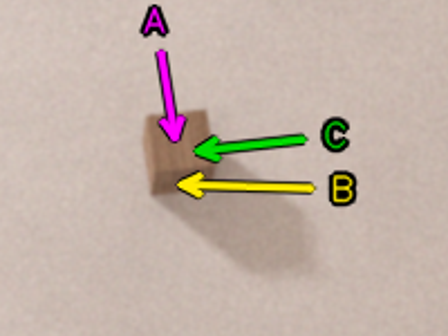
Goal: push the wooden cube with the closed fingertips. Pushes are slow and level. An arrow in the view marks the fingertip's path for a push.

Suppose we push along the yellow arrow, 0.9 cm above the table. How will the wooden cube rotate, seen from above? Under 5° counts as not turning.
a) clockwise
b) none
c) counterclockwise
a
